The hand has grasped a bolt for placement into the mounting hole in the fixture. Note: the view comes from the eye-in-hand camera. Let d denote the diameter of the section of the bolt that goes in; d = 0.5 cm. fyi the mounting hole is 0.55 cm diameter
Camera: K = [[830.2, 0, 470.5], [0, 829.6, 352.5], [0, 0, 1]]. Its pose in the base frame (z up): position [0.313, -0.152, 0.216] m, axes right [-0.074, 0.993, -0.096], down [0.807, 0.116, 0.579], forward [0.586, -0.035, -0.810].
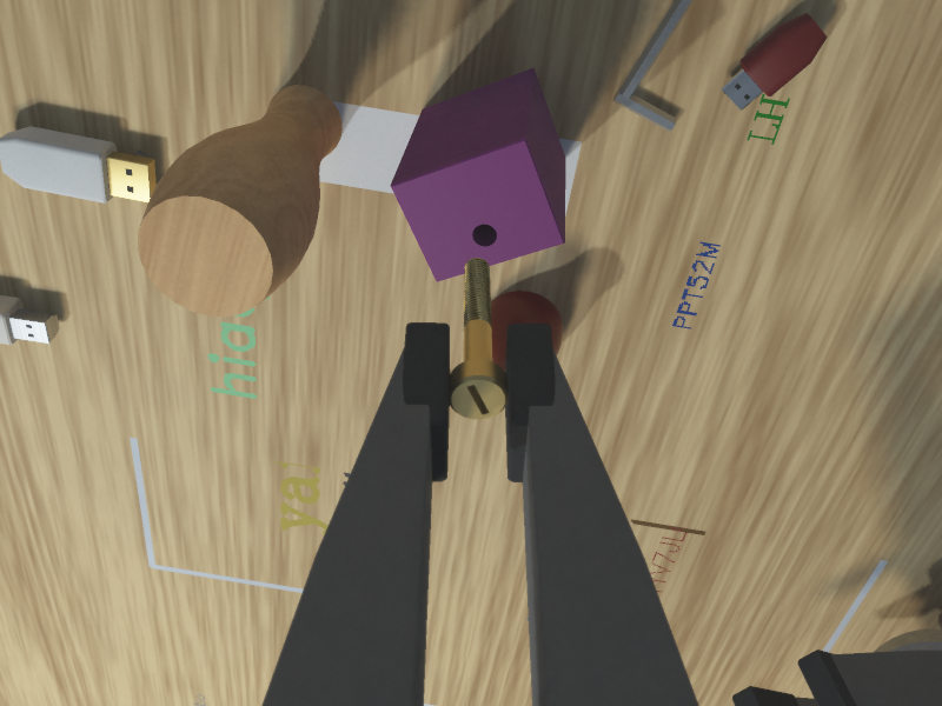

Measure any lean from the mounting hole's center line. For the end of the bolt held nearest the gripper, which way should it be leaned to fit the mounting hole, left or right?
left

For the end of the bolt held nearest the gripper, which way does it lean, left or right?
right

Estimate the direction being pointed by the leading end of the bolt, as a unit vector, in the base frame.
[-0.06, -0.10, -0.99]

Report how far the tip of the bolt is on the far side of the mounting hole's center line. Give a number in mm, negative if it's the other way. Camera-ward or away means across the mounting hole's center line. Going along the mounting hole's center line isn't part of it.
-7.4

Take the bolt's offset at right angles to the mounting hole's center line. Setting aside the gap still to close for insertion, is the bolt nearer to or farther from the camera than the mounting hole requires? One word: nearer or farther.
nearer

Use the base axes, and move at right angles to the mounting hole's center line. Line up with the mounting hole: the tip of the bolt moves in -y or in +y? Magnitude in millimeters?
-y, 0.2 mm

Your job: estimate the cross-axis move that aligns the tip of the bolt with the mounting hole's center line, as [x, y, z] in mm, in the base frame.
[7.4, -0.2, 0.0]

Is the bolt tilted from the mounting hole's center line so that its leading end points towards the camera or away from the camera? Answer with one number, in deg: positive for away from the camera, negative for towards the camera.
-3

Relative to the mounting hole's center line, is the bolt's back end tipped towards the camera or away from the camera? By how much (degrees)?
Away, 3°

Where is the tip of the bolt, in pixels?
(477, 267)

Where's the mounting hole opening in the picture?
(484, 235)

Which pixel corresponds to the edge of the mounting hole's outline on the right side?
(496, 237)

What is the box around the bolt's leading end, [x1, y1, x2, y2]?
[464, 257, 489, 278]

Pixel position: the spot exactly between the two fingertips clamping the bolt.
(477, 353)

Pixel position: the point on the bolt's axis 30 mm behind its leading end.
(478, 369)

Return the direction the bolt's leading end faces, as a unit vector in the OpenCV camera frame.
[0.00, -0.63, 0.77]

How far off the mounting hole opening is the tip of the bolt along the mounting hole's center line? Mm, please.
27.5 mm

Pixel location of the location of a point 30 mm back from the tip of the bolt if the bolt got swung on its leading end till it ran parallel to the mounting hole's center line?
(460, 359)

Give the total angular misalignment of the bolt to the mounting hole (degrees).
7°
